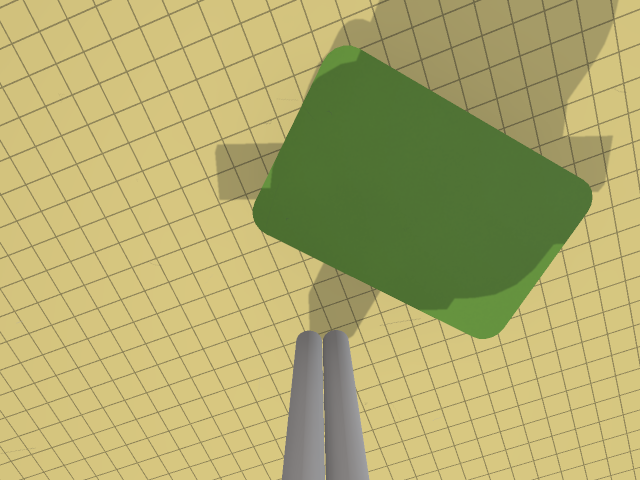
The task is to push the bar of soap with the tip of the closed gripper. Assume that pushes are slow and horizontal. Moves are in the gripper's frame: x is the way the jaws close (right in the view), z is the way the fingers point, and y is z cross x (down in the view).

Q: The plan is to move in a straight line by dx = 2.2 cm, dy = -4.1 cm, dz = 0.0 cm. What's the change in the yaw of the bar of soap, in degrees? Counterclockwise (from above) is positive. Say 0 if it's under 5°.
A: 0

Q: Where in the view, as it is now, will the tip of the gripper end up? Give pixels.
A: [389, 241]

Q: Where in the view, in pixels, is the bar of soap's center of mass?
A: [411, 200]

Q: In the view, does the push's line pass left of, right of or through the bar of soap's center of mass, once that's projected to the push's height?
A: Through it

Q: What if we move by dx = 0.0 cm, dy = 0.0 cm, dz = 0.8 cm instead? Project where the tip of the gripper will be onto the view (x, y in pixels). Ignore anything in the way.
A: [322, 345]

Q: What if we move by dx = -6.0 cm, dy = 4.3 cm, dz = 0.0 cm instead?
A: [164, 464]
